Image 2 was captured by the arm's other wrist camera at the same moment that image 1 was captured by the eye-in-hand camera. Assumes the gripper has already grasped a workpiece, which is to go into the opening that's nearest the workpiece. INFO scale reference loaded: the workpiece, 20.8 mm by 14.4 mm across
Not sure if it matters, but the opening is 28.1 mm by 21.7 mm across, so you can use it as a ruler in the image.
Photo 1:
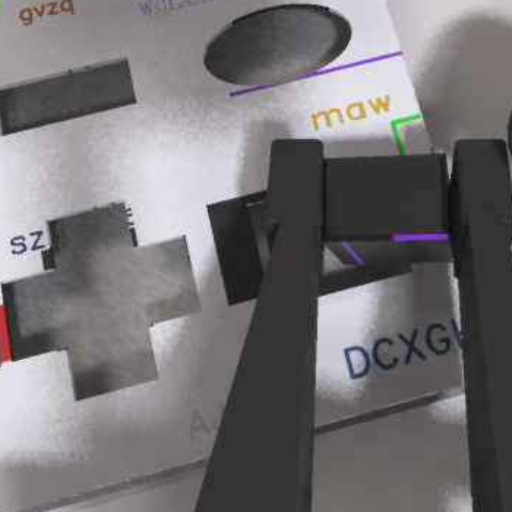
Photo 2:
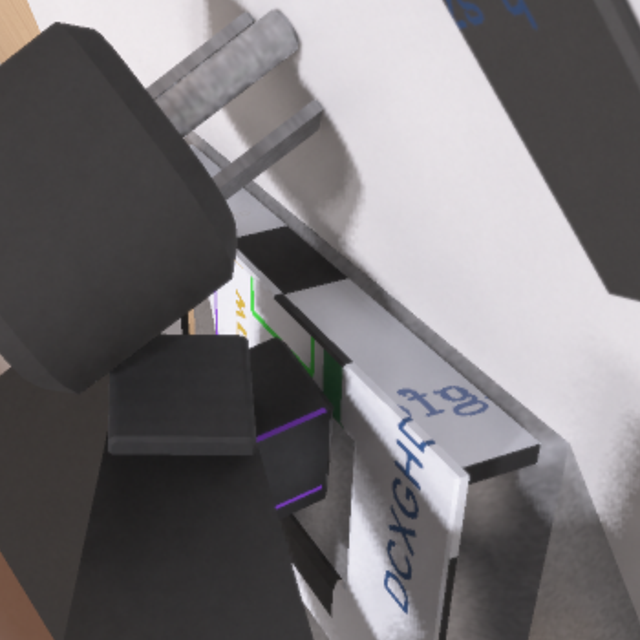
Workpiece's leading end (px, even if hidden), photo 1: (397, 227)
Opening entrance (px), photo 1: (329, 236)
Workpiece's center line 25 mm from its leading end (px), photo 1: (384, 198)
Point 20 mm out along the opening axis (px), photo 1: (324, 207)
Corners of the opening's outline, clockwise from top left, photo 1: (246, 203), (383, 168), (413, 270), (271, 308)
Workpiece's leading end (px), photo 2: (307, 417)
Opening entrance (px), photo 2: (310, 479)
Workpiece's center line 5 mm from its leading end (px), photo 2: (275, 431)
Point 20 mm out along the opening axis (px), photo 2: (185, 516)
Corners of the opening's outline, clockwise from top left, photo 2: (278, 364), (349, 443), (341, 593), (278, 508)
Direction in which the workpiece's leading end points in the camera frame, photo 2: [0.90, -0.39, 0.17]
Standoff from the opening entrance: 1.8 mm
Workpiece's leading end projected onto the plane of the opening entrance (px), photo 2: (319, 414)
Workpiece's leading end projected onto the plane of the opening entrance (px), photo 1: (397, 229)
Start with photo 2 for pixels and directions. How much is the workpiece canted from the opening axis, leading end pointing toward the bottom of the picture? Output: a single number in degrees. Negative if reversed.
-7
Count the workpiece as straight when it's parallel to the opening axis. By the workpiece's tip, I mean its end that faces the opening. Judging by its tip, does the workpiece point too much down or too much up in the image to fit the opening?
up
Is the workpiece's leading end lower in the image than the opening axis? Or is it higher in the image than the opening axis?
Higher
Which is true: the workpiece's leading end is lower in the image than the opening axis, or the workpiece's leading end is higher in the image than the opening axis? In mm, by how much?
Higher, 8.6 mm
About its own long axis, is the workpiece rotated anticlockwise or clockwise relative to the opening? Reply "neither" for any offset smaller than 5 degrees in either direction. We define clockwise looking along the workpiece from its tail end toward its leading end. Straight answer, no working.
Clockwise
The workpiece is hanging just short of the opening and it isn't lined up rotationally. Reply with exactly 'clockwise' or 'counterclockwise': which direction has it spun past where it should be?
clockwise
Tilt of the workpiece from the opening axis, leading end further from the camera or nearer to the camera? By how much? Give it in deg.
Nearer, 4 degrees
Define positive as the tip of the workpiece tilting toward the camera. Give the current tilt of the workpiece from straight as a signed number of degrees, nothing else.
4
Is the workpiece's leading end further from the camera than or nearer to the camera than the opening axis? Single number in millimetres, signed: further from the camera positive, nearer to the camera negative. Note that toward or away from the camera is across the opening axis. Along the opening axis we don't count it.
-10.3
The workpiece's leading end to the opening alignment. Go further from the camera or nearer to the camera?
Further
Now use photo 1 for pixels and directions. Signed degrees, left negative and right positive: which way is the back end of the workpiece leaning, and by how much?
-7°
